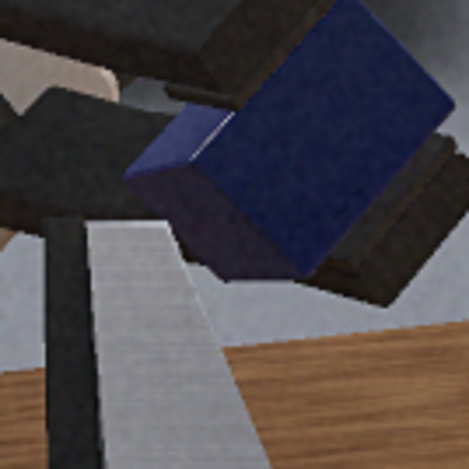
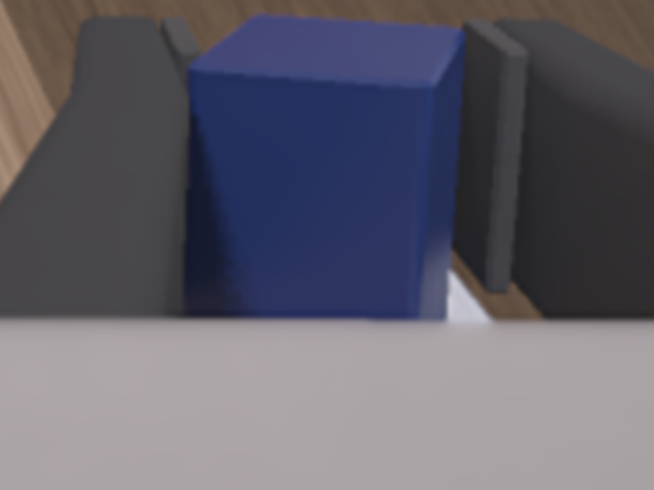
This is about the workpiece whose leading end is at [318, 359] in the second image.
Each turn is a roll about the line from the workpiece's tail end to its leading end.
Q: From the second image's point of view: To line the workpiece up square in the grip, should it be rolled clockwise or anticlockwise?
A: anticlockwise
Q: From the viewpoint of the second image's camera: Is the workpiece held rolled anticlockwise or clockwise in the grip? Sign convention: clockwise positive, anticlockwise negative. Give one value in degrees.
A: 20.3
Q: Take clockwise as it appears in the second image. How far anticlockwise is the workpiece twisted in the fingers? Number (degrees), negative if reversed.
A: -20.3
